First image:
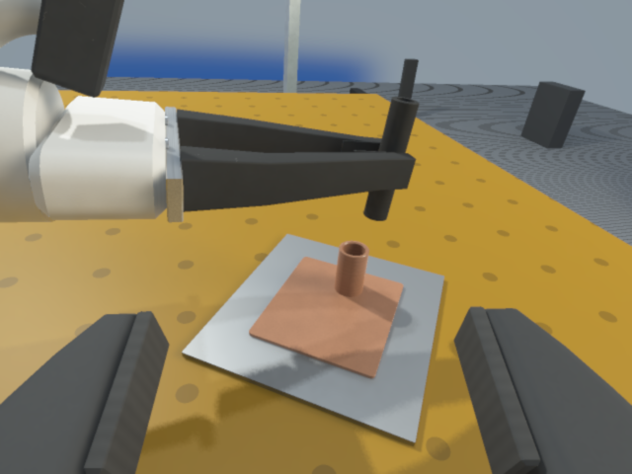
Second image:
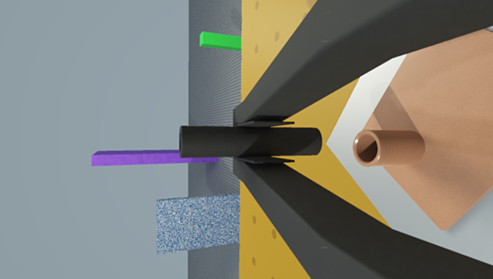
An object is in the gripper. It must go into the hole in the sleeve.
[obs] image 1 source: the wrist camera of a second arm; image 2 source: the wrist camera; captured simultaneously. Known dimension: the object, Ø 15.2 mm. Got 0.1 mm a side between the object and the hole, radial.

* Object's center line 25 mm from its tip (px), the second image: (271, 141)

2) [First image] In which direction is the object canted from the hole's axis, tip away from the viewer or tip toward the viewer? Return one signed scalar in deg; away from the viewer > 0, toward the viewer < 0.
-2.3
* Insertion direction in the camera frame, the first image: [-0.07, 0.85, 0.53]
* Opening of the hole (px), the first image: (354, 248)
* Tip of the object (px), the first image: (375, 215)
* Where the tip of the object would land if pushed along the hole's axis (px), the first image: (369, 250)
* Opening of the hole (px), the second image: (365, 148)

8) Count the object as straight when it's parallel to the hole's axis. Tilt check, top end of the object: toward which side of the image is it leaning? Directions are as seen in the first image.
Right

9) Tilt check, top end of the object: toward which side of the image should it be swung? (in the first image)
Left
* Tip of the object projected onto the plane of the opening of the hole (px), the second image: (353, 141)

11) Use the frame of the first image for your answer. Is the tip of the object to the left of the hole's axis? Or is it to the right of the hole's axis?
Right

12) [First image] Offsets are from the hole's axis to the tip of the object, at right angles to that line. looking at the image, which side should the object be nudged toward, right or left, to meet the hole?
left
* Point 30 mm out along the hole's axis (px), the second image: (319, 149)
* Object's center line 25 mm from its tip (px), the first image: (384, 178)
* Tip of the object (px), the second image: (314, 141)
